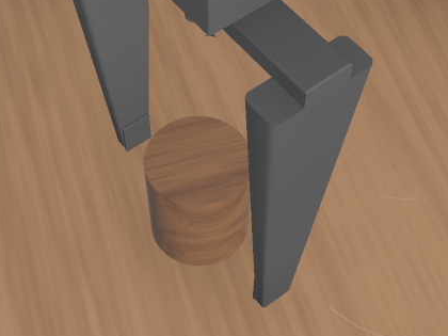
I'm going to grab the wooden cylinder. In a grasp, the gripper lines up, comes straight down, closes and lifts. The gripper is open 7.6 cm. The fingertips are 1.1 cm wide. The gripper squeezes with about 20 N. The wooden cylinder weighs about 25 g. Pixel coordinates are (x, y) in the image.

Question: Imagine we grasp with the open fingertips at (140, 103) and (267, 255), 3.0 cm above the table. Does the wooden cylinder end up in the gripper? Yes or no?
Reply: Yes
